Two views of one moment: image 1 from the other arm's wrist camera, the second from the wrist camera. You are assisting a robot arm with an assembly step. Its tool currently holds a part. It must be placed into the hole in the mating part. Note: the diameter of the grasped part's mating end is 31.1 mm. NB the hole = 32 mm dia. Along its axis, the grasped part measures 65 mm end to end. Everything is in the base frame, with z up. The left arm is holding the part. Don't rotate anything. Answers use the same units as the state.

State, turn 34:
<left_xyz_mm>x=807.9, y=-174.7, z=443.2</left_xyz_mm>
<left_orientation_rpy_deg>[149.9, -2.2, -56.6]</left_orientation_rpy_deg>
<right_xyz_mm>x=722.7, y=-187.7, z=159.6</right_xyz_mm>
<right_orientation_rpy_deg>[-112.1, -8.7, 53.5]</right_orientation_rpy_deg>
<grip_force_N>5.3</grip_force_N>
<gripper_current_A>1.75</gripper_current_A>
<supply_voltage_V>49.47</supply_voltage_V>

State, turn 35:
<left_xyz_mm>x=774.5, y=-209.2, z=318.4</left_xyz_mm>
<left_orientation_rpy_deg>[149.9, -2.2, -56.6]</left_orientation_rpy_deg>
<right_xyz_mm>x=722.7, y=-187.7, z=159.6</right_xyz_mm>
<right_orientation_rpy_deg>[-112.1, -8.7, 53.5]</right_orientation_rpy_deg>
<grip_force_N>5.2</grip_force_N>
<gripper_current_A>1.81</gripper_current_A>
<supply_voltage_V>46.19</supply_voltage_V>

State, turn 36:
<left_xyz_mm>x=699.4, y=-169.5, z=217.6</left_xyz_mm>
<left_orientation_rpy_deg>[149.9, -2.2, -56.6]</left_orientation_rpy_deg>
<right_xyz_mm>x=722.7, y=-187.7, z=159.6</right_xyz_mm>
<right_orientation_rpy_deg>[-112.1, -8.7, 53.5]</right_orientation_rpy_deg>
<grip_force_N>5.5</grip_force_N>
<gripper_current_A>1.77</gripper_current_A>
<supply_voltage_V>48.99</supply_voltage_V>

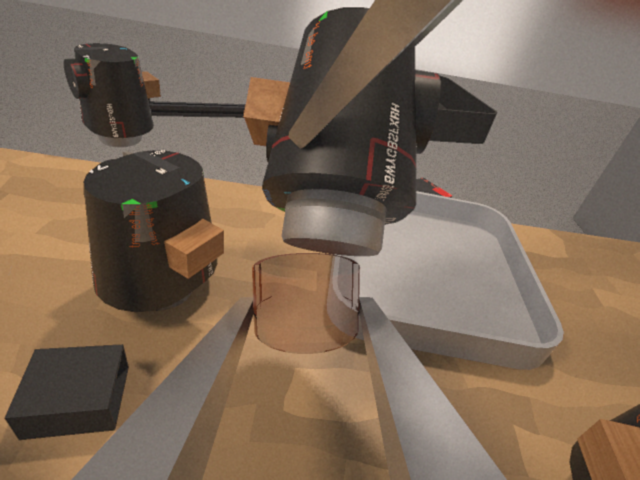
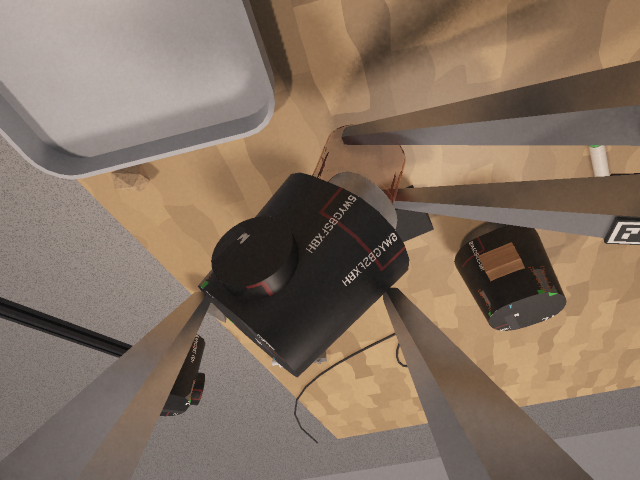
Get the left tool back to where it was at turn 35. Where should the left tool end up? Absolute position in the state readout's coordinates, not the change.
x=774.5, y=-209.2, z=318.4
